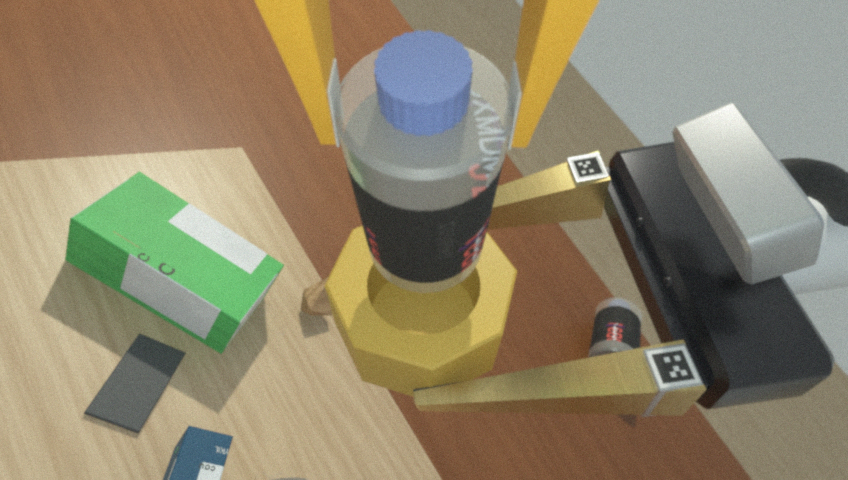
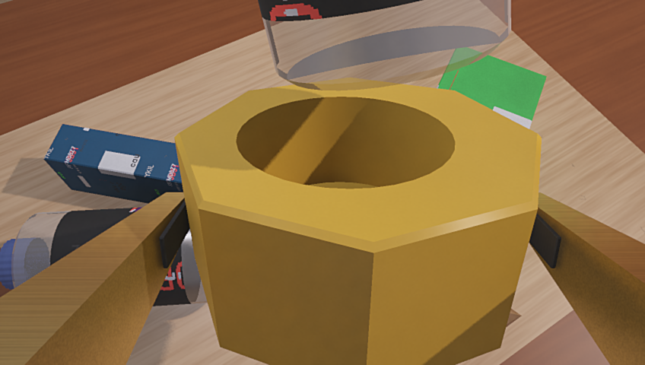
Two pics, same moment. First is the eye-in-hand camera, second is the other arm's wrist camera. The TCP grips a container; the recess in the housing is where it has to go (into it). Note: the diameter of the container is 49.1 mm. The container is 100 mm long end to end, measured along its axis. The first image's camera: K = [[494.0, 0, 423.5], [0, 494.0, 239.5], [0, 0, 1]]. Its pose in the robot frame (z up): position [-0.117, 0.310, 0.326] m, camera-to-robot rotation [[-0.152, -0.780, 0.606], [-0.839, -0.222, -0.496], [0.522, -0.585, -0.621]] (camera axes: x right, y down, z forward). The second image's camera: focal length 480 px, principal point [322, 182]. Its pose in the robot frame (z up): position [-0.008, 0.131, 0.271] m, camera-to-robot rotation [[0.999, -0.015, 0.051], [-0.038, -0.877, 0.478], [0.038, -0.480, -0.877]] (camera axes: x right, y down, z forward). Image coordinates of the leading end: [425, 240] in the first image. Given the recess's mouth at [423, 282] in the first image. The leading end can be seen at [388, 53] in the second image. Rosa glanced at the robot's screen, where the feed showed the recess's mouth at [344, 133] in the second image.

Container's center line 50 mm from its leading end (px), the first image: [424, 176]
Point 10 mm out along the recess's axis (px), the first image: [424, 270]
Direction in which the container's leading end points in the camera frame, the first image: [0.01, 0.43, 0.90]
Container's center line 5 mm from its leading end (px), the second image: [385, 30]
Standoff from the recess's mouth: 19.5 mm
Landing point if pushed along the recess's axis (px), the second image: [383, 136]
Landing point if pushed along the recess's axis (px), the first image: [425, 265]
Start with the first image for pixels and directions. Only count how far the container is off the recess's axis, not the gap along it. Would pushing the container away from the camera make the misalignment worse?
Yes
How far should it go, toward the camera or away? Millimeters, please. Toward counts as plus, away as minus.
+9.1 mm
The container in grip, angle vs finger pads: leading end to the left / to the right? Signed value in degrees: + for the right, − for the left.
1
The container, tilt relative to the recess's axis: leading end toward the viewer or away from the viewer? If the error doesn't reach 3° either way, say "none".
Away
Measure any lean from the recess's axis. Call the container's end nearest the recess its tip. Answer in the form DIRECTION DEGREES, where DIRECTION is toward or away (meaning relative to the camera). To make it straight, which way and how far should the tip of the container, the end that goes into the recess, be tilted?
toward 12
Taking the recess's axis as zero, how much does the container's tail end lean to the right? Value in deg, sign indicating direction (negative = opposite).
-1
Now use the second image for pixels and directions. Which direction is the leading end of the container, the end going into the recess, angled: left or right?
right
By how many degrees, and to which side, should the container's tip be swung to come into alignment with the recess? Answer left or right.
12 degrees, left
